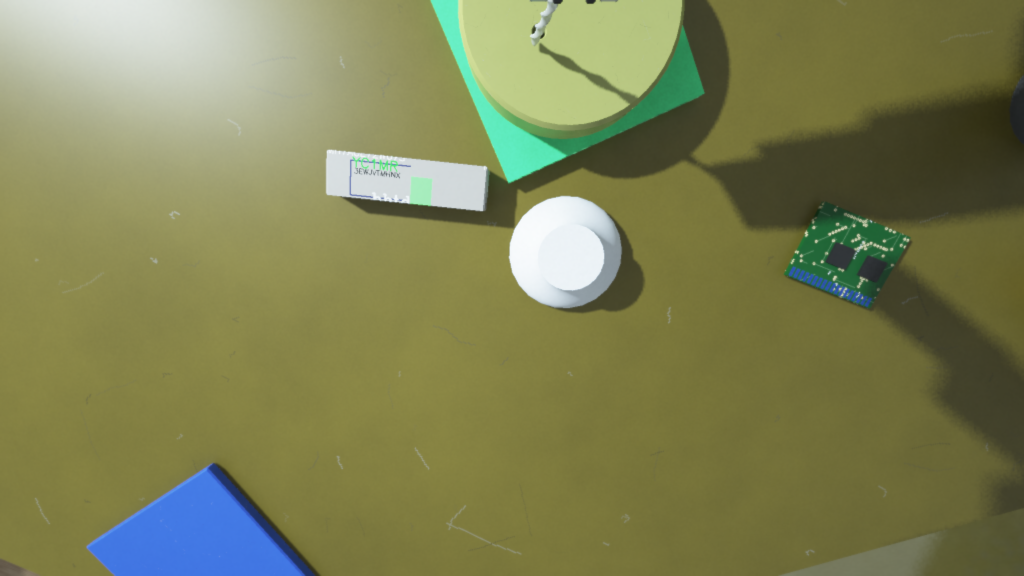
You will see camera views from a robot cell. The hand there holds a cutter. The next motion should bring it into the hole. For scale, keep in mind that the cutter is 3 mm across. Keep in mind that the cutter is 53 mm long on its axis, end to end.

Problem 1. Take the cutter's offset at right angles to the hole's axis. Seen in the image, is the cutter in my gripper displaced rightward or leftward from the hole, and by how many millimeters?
Leftward, 1 mm

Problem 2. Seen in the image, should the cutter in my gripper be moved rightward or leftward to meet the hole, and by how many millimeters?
Rightward, 1 mm

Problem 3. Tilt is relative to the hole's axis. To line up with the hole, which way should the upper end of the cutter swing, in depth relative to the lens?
Away from the lens

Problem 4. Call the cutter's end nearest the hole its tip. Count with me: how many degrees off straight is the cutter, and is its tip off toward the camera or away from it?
2 degrees, away from the camera.

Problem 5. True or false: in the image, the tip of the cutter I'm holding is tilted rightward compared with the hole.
False

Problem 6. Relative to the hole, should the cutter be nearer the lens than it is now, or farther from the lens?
Farther

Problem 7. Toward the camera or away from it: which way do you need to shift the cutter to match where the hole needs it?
Away
